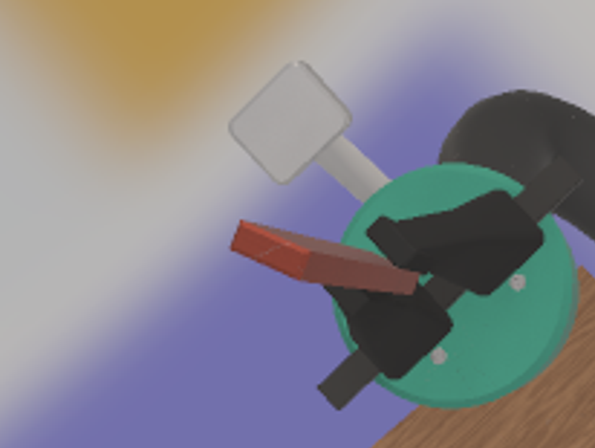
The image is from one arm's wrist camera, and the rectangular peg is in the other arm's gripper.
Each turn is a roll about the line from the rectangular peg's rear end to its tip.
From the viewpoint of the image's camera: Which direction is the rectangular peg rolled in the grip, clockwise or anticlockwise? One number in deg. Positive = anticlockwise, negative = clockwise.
23
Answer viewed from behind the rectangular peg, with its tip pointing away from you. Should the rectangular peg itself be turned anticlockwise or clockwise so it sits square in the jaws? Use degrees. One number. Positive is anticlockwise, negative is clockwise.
23
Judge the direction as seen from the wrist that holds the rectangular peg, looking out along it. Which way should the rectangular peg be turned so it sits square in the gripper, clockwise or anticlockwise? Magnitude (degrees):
Anticlockwise, 23°
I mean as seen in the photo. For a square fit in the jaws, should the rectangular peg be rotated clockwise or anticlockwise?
Clockwise
